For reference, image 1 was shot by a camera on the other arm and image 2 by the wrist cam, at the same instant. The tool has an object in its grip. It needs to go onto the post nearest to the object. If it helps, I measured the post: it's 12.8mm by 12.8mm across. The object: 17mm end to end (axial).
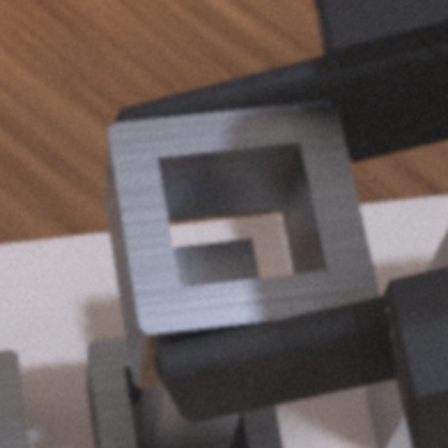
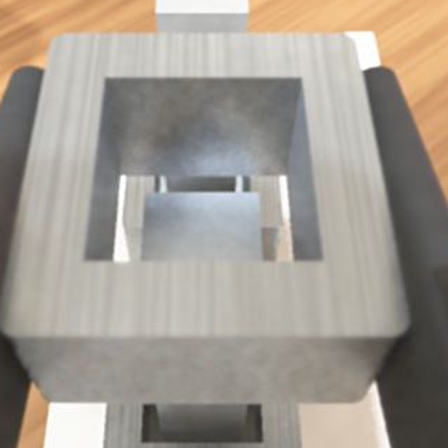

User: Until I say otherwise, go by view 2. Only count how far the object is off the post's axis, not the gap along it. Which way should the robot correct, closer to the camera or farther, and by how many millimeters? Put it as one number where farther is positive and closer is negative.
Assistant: +1.6 mm
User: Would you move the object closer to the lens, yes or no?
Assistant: No
